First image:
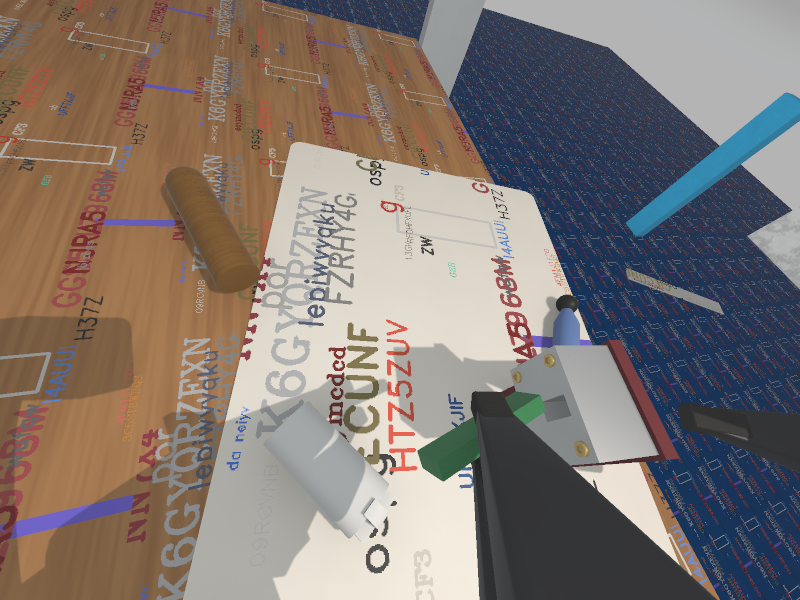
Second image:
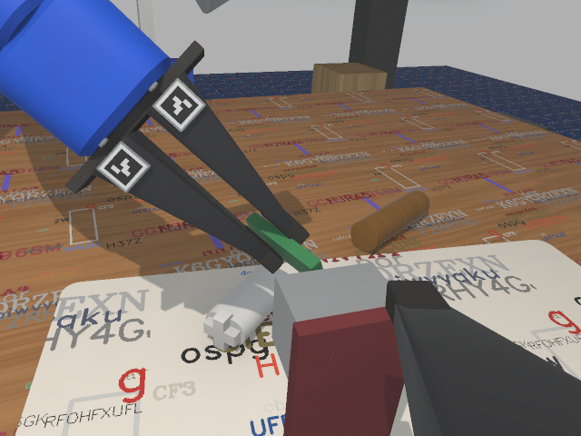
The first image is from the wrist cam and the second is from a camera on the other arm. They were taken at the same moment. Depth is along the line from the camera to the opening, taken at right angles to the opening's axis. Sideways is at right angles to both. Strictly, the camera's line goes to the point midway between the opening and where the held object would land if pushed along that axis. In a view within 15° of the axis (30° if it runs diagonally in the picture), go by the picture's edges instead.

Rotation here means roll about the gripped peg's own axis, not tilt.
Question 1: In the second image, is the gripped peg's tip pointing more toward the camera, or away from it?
Toward

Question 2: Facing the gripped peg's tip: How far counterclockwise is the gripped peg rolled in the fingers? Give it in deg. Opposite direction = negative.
-22

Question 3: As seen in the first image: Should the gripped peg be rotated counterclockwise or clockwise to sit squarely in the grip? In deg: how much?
22 degrees clockwise

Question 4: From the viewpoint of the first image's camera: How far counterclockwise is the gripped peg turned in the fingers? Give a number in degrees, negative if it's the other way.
22

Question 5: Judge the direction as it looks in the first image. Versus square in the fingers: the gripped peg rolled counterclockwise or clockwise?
Counterclockwise
